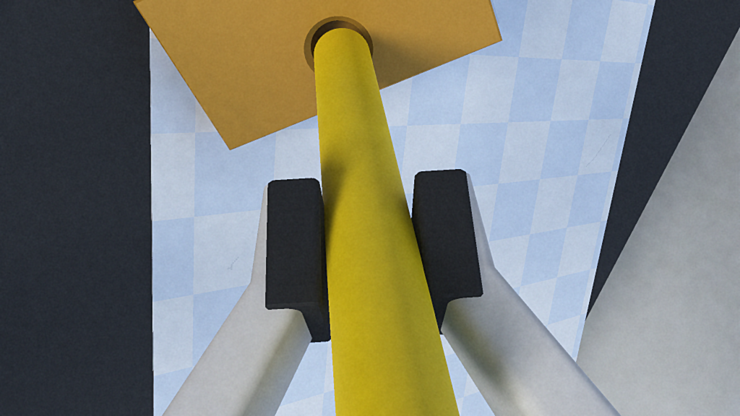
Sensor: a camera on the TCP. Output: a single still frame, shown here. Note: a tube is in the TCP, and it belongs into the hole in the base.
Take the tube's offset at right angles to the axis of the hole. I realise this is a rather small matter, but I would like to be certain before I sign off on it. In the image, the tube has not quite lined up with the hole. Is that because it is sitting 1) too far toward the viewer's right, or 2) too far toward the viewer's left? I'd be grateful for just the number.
1
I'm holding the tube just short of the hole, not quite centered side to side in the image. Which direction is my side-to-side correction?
Leftward.
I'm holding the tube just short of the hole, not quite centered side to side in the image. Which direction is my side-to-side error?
Rightward.
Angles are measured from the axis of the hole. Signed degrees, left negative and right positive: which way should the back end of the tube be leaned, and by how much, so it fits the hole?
-2°
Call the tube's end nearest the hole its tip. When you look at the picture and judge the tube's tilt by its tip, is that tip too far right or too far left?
The tip is too far left.
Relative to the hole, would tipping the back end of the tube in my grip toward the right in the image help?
No
